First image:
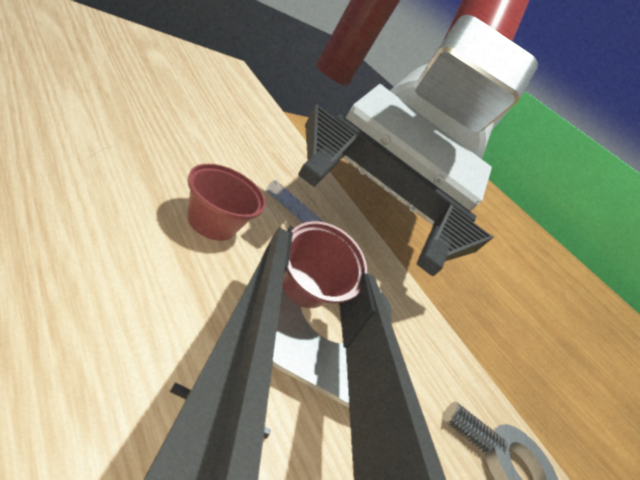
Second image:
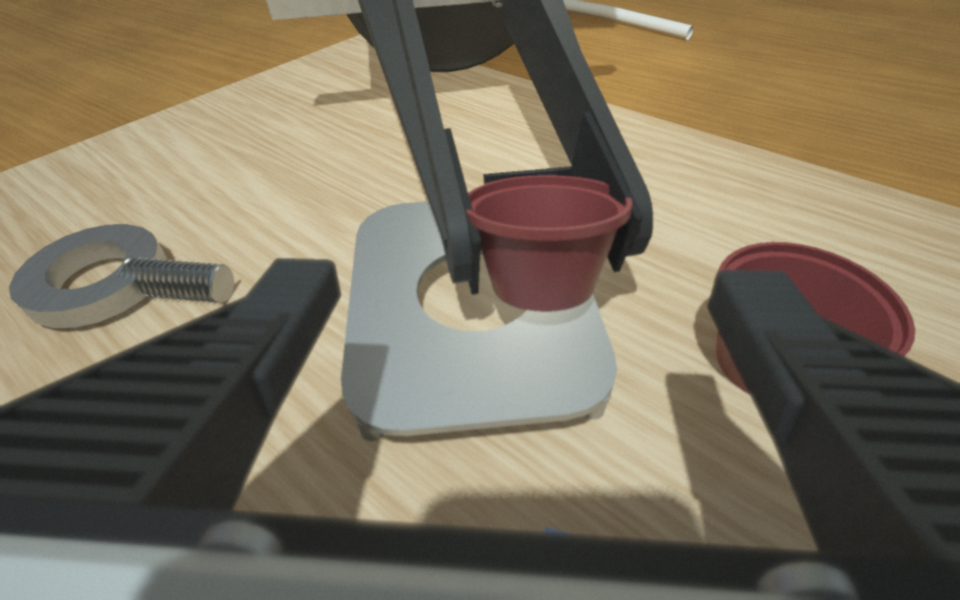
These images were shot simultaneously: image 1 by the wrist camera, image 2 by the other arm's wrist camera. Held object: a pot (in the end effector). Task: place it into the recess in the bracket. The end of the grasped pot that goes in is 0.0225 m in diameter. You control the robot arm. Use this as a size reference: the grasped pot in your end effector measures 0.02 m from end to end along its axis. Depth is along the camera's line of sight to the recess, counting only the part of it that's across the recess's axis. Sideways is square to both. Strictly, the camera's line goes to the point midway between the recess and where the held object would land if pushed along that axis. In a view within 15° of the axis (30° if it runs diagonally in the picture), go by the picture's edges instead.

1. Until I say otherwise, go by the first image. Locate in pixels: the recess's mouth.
[330, 313]

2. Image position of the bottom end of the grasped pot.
[306, 283]

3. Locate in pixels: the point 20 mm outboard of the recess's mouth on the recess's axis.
[356, 282]

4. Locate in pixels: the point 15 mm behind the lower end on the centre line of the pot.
[321, 266]

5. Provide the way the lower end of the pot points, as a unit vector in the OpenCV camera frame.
[-0.41, 0.53, 0.75]

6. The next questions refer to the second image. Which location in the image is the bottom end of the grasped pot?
[542, 286]

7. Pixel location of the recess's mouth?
[475, 286]

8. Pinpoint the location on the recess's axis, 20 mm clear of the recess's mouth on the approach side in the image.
[473, 217]

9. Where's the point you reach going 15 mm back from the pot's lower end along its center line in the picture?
[544, 223]

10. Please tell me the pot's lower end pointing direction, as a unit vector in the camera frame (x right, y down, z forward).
[0.04, 0.88, 0.48]

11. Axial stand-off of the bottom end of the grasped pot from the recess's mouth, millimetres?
3 mm

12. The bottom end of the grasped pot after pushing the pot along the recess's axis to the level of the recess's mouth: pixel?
[541, 296]

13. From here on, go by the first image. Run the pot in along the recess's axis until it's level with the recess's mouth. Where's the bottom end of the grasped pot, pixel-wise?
[302, 288]

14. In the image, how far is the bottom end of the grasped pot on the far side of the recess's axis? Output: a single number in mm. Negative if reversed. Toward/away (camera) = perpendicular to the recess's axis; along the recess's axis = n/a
2

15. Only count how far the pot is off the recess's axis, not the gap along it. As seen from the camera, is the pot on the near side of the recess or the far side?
far

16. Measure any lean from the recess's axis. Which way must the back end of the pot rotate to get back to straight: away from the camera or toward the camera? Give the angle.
Away from the camera, 16°

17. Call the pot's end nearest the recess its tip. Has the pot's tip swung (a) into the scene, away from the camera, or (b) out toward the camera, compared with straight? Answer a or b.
a

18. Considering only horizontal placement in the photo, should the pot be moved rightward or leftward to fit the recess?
It should be moved rightward.

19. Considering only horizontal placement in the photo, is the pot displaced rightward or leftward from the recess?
It's displaced leftward.

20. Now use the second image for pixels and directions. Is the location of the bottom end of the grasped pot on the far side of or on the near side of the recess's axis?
Near side

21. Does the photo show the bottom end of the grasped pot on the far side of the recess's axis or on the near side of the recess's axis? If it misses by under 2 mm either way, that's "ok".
Near side
